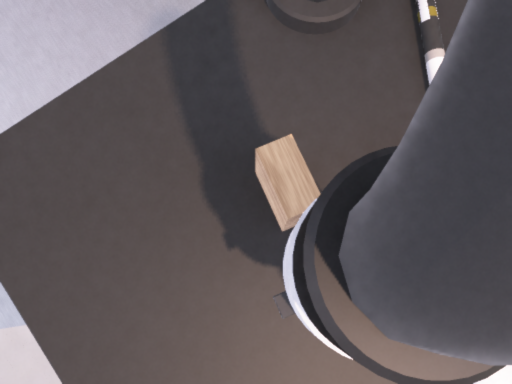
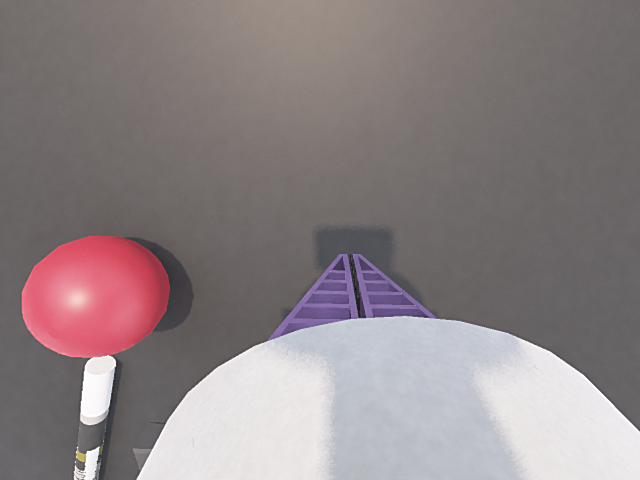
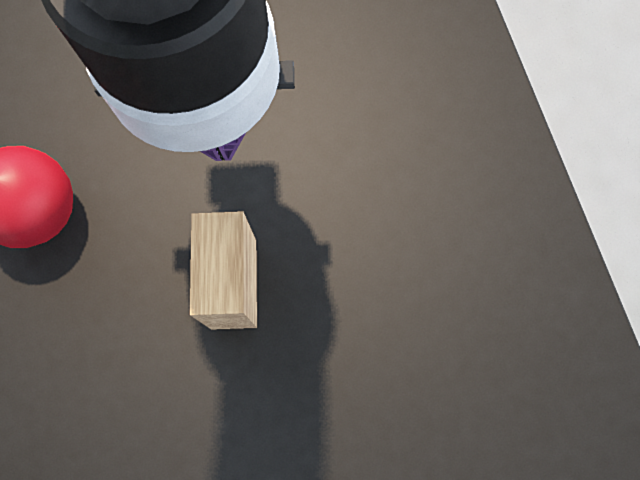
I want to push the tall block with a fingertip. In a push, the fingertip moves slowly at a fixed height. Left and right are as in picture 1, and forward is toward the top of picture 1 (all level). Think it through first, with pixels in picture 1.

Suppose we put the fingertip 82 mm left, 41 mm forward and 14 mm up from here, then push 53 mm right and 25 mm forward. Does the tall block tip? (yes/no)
Center of mass: [286, 186]
Path: [210, 213] to [287, 177]
The push is 55 mm up, and the edge of the base is 14 mm past the center of mass.
Tipping takes table friction over about 0.3, and most tables have more.
Answer: yes
